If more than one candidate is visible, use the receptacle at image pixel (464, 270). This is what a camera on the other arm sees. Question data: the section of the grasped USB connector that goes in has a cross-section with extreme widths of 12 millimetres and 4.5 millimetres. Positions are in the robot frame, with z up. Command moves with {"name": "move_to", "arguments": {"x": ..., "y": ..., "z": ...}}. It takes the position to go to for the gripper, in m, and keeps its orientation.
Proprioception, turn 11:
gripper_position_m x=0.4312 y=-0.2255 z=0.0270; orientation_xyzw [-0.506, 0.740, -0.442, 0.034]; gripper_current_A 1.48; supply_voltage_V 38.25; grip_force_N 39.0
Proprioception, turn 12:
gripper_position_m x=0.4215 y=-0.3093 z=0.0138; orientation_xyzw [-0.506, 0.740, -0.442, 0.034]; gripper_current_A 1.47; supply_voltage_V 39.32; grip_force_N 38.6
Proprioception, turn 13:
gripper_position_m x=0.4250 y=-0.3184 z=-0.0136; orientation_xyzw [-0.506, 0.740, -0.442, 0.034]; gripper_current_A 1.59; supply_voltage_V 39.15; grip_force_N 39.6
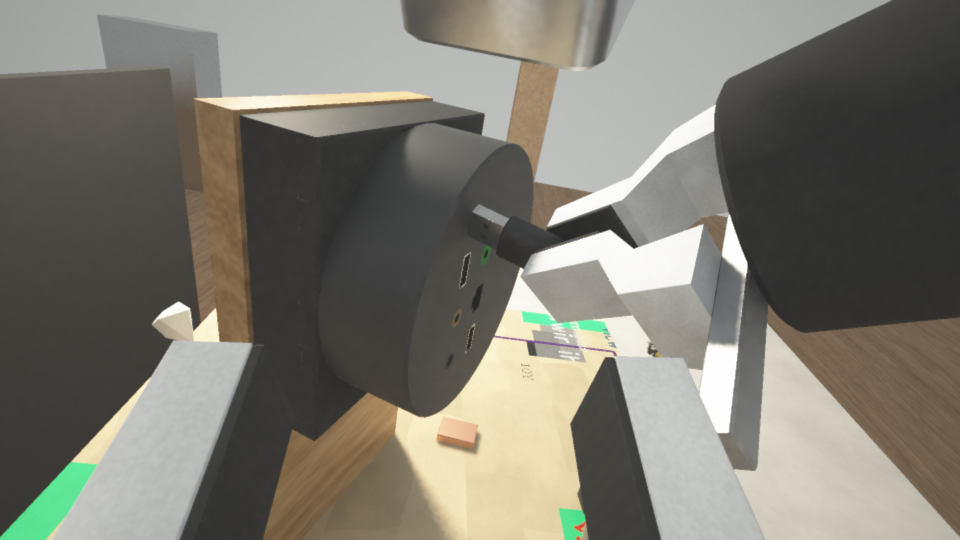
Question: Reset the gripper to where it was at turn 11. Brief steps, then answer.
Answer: Now at x=0.4250 y=-0.3184 z=-0.0136
Move by x=0.0062 y=0.0929 z=0.0406
x: 0.4250 + 0.0062 = 0.4312
y: -0.3184 + 0.0929 = -0.2255
z: -0.0136 + 0.0406 = 0.0270
Answer: {"name": "move_to", "arguments": {"x": 0.4312, "y": -0.2255, "z": 0.0270}}
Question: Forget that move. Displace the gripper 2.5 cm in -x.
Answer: {"name": "move_to", "arguments": {"x": 0.4000, "y": -0.3184, "z": -0.0136}}
